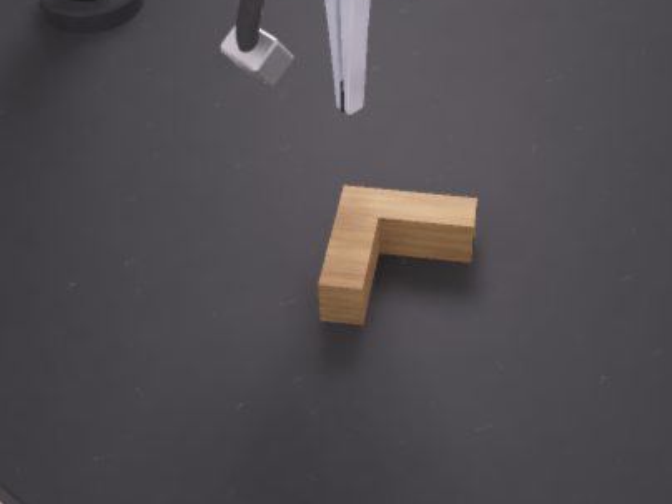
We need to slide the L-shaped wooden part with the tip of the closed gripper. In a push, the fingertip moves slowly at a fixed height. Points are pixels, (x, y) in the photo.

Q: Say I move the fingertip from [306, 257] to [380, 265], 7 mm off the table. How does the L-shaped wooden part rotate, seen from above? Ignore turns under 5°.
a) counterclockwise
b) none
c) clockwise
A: a
